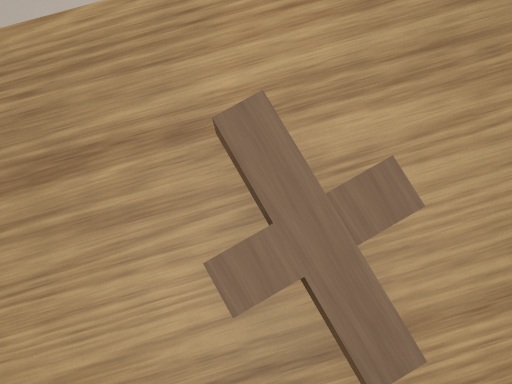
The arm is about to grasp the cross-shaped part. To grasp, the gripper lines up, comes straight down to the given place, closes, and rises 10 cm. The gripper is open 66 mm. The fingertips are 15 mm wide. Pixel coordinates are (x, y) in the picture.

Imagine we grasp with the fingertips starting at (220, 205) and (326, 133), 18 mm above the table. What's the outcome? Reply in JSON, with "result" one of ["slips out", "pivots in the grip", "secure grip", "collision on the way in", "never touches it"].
{"result": "secure grip"}
